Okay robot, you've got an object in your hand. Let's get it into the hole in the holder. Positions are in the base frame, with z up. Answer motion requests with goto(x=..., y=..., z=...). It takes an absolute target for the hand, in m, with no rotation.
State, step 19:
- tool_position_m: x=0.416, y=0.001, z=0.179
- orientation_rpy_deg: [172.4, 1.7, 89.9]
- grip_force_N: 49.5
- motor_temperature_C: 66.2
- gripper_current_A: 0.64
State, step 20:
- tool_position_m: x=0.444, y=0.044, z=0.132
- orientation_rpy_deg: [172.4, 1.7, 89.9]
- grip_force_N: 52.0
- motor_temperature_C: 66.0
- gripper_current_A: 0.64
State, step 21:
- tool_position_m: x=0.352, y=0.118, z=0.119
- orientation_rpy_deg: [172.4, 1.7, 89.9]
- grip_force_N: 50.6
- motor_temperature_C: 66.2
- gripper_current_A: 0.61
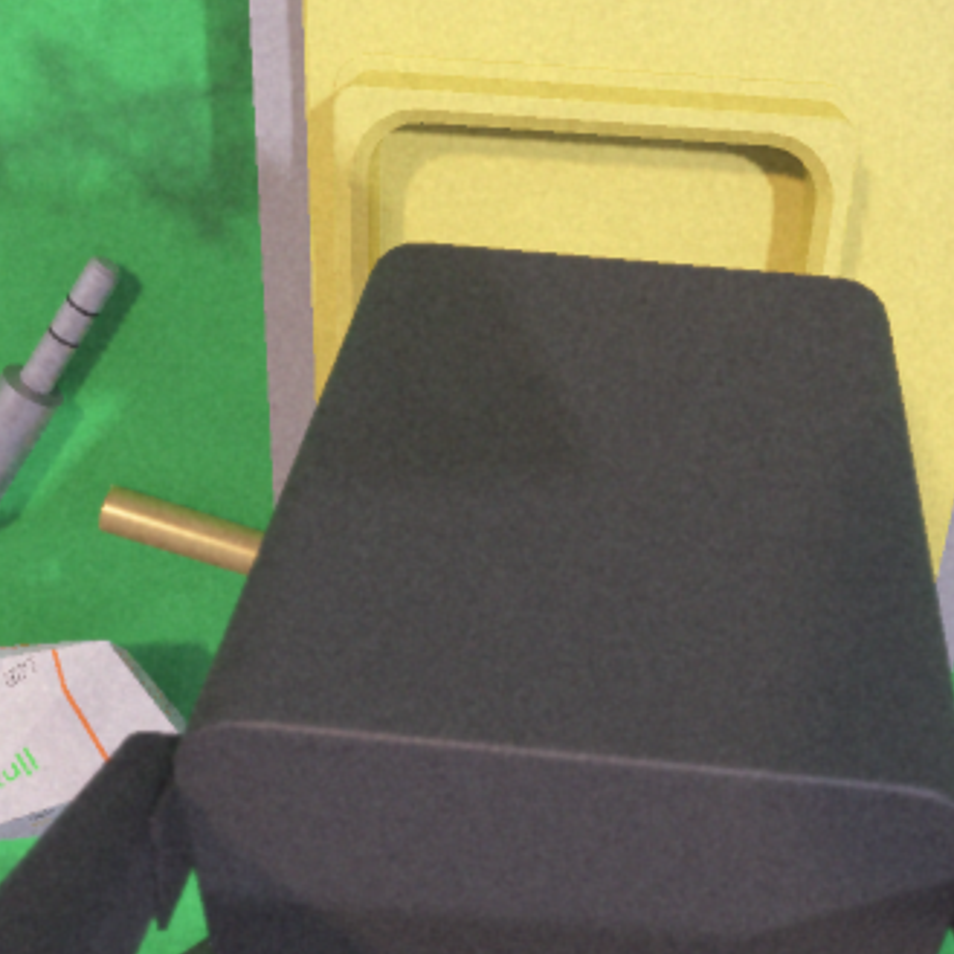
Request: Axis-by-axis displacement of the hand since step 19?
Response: x=-0.064, y=0.117, z=-0.060
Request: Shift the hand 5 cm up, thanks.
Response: goto(x=0.352, y=0.118, z=0.169)
